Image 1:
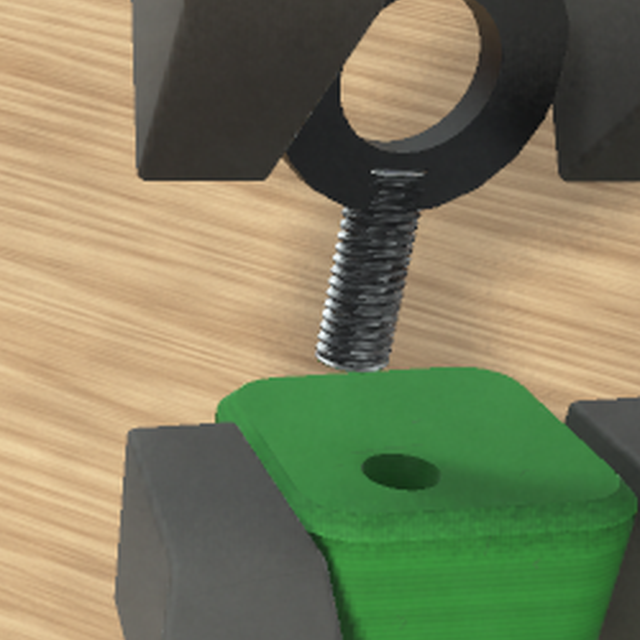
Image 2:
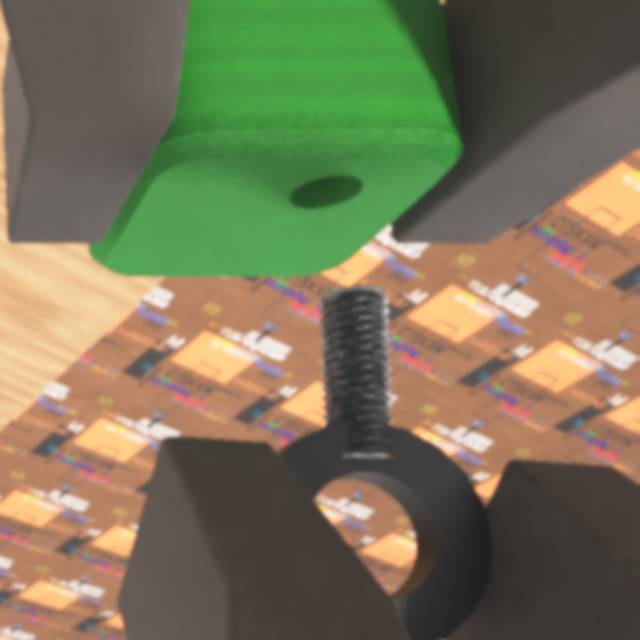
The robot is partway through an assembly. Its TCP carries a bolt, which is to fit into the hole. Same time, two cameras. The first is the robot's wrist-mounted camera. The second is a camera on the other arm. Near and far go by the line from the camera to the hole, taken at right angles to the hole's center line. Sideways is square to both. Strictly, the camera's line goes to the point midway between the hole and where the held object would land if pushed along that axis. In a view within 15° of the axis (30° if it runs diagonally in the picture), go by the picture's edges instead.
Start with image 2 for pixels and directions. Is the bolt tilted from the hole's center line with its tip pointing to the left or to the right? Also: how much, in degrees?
right, 4°
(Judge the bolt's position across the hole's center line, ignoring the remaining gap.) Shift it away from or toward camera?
Toward
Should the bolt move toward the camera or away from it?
toward
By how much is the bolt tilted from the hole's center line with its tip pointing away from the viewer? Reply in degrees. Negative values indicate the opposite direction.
-1
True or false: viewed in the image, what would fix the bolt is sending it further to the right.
False
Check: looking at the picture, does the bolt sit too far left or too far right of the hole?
Too far right
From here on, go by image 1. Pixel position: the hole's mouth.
(401, 471)
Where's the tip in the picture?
(350, 360)
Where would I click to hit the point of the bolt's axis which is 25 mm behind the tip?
(413, 52)
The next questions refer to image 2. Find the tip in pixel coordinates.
(352, 295)
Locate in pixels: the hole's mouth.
(325, 192)
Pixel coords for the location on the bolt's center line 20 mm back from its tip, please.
(360, 498)
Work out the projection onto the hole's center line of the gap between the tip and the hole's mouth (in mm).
8.5 mm
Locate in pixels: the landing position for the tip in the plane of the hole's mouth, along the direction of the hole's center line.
(343, 215)
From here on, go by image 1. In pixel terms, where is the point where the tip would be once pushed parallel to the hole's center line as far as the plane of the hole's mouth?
(335, 448)
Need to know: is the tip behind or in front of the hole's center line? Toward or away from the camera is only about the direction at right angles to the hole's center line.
behind
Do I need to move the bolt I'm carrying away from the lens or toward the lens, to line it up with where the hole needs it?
I need to move it toward the lens.
